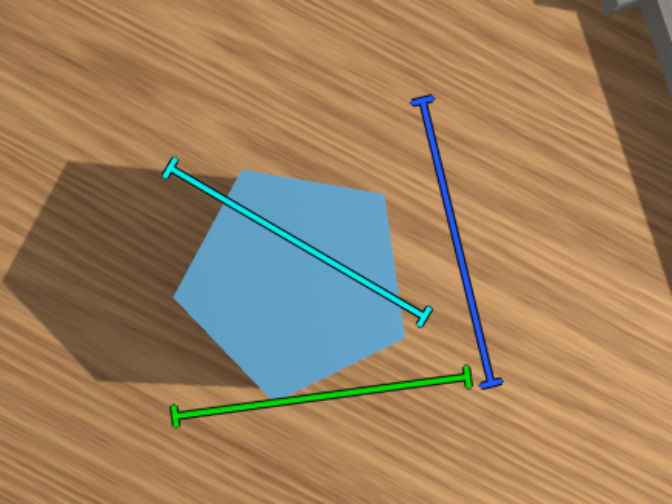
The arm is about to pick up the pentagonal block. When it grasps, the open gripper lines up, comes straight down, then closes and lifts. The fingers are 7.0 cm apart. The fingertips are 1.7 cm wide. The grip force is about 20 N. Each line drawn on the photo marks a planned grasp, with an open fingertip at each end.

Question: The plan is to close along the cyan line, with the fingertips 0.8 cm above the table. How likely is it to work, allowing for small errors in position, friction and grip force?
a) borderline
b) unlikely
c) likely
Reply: c
